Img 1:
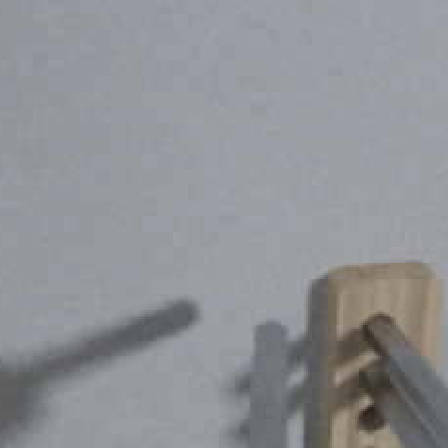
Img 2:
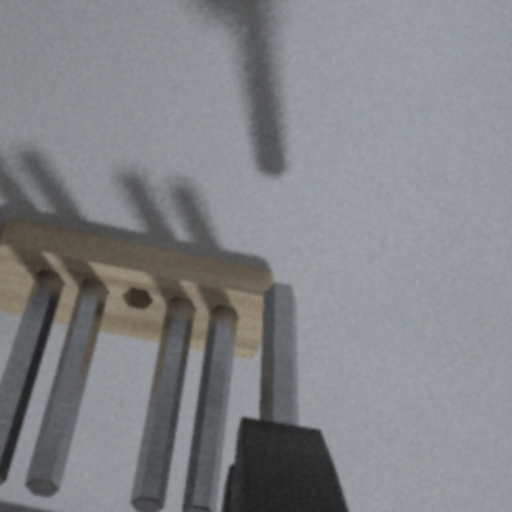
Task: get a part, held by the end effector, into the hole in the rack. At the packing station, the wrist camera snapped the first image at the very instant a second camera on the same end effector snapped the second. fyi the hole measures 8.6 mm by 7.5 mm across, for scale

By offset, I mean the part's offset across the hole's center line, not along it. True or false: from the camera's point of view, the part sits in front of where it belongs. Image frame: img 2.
True
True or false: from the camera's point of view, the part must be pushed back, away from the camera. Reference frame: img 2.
True
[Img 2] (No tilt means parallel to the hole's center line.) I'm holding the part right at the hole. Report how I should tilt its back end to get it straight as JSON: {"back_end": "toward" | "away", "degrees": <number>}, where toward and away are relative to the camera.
{"back_end": "away", "degrees": 14}
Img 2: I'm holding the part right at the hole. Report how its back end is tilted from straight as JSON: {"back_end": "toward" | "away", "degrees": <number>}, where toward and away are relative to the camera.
{"back_end": "toward", "degrees": 14}
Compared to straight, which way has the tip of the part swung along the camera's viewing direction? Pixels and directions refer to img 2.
Away from the camera
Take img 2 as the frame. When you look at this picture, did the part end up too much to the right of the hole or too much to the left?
right
